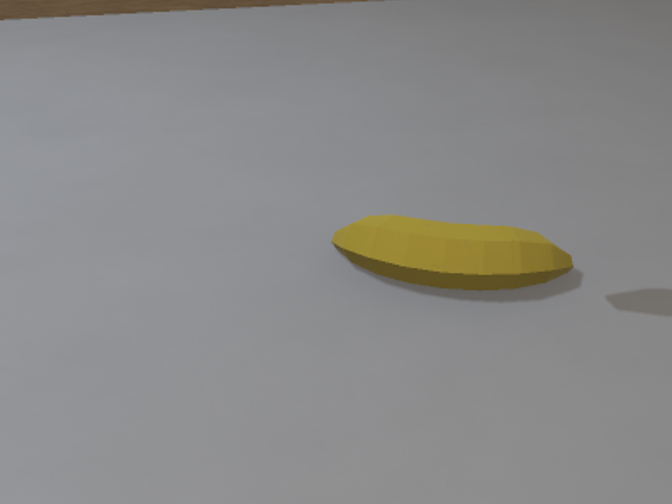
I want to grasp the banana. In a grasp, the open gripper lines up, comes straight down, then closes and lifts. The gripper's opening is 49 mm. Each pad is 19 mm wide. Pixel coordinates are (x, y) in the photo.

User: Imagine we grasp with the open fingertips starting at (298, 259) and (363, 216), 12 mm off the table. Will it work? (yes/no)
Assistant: no
